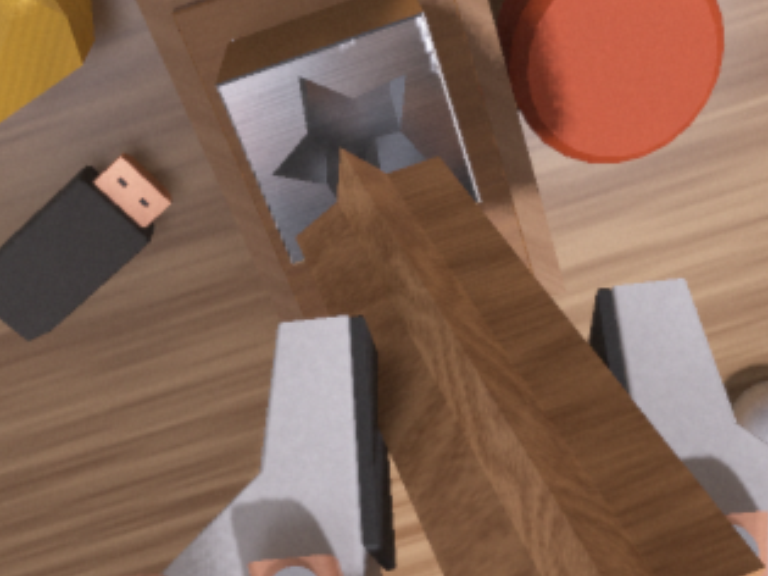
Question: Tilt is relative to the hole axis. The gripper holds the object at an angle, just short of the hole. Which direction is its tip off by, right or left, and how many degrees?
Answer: Left, 11 degrees
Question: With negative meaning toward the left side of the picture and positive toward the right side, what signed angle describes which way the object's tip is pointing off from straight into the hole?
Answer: -11°
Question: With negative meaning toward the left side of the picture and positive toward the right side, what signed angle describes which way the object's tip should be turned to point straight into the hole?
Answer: +11°
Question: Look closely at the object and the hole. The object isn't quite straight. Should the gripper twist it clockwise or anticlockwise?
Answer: anticlockwise
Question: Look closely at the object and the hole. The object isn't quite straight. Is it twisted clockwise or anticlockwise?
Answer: clockwise
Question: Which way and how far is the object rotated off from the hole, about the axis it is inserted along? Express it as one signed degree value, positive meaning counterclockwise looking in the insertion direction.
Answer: -11°
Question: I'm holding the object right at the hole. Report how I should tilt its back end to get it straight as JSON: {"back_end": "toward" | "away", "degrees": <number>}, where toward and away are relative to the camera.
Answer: {"back_end": "toward", "degrees": 6}
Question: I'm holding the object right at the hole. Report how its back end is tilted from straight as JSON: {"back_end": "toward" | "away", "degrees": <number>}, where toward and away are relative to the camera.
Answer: {"back_end": "away", "degrees": 6}
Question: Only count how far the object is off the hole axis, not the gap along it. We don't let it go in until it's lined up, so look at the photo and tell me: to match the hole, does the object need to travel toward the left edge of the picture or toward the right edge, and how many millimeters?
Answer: Toward the left edge, 2 mm
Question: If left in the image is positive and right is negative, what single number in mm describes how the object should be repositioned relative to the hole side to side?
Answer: +2 mm
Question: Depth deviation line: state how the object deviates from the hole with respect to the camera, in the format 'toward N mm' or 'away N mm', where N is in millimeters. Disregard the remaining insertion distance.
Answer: toward 1 mm
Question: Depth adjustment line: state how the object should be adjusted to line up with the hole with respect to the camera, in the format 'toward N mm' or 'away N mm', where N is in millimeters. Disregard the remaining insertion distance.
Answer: away 1 mm
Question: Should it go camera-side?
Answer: No.
